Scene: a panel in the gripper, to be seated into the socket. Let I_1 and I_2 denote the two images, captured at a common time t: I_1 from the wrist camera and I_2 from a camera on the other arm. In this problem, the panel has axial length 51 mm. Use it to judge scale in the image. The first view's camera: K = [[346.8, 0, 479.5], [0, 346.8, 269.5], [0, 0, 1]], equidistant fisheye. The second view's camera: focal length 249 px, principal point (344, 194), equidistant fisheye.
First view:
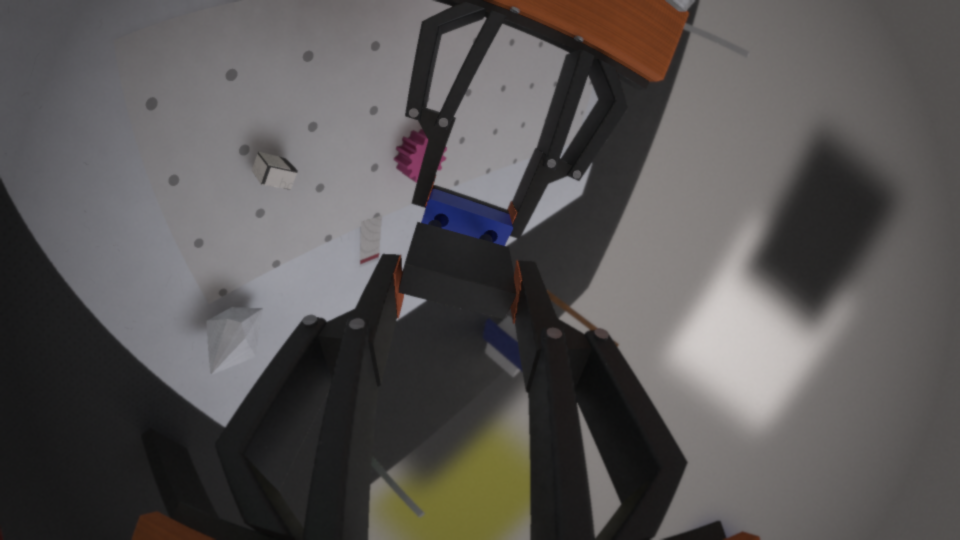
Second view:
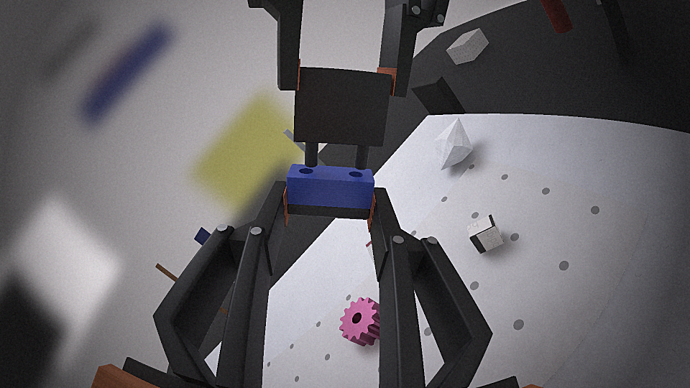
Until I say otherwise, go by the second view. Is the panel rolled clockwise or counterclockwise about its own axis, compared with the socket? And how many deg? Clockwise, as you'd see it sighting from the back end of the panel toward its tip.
counterclockwise, 3°
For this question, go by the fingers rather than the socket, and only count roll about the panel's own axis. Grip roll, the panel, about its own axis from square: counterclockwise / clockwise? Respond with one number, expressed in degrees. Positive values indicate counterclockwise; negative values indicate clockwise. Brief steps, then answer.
Across its tip, its midline runs from (304, 165) to (366, 168)
Square in the fingers, that would run from (305, 168) to (364, 165)
So it's rolled about 14° clockwise
So: -14
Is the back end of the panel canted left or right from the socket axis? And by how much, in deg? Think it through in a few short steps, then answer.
Tip at (335, 166)
50 mm back along its center line: (343, 71)
If it were straight, that would be at (343, 71)
The difference has a component of 0.0 px right
At about 2.08 px/mm, that's 0.0 / 2.08 = 0.0 mm
Its back end leans asin(0.0 / 50) = 0° that way
So: 0°
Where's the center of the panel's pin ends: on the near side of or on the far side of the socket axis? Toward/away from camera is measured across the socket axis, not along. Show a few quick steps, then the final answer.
The second view: tip at (335, 166), socket at (331, 172)
The first view: tip at (460, 232), socket at (466, 228)
Let g be the gap along the axis, d the offset away from the second view's camera, and s the offset to the right in the second view
s ≈ 2.4 mm
In the second view it looks 3.4 mm out along the axis: 0.92 g + 0.39 d = 3.4
In the first view it looks 2.1 mm out along the axis: 0.44 g + 0.85 d - 0.3 s = 2.1
Solving: g = 2.9 mm, d = 1.8 mm
So: far side
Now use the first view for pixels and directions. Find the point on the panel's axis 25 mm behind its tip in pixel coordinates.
(459, 257)
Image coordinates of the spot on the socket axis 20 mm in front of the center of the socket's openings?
(465, 247)
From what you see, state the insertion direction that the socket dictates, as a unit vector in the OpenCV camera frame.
[-0.03, -0.54, 0.84]
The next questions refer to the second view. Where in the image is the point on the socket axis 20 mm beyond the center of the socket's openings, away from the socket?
(333, 136)
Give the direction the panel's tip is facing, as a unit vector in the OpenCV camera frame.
[-0.09, 0.88, 0.47]
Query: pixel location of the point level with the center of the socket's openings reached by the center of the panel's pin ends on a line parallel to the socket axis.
(335, 171)
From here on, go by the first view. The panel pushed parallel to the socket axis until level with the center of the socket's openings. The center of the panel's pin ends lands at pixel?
(460, 230)
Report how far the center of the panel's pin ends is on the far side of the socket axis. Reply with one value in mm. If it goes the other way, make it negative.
1.0
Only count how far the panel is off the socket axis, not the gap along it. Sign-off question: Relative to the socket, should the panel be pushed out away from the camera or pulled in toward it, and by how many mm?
In toward the camera, 1.0 mm
